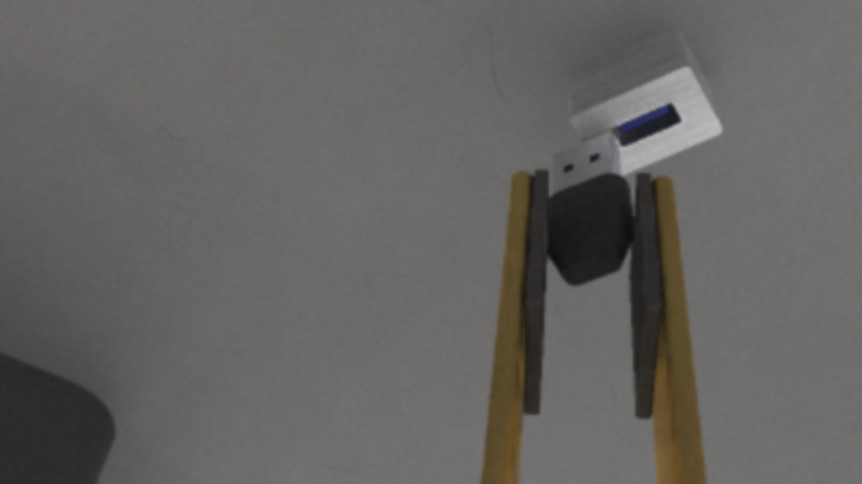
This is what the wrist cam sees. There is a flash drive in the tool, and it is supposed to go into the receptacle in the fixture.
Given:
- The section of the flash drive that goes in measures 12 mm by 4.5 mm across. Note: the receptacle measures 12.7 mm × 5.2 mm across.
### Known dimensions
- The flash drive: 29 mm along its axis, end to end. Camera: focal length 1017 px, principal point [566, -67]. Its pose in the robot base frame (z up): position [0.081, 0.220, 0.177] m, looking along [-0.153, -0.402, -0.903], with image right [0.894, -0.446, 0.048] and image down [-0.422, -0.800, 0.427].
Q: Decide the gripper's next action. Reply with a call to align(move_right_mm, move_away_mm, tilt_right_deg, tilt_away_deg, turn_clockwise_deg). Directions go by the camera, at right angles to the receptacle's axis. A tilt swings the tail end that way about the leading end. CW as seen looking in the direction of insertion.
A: align(12.1, -3.1, 2, -3, 0)

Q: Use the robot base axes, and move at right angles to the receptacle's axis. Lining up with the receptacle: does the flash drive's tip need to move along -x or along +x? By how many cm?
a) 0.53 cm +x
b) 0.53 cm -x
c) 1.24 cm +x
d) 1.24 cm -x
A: c

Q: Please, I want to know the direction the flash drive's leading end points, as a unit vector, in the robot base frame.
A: [0.05, 0.03, -1.00]

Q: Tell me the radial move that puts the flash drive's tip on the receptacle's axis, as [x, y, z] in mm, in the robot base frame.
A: [12.4, -0.8, 0.0]

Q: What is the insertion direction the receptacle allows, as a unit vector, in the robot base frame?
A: [0.00, 0.00, -1.00]

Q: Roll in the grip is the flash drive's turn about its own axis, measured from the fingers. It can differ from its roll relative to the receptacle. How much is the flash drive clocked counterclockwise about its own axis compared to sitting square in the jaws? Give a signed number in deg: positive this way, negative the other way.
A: 28.1
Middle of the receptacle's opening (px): [646, 125]
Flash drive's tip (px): [585, 150]
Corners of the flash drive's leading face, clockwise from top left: [551, 154], [609, 130], [619, 147], [562, 170]
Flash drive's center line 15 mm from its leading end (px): [588, 207]
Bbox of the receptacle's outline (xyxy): [610, 101, 683, 148]
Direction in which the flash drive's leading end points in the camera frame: [-0.02, -0.47, 0.88]

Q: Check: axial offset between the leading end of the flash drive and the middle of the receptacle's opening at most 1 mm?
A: Yes
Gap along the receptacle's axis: 0.09 cm
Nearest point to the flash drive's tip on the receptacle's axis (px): [647, 128]
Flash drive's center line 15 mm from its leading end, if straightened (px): [591, 204]
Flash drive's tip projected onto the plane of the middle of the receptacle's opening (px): [585, 147]
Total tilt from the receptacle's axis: 3.3°
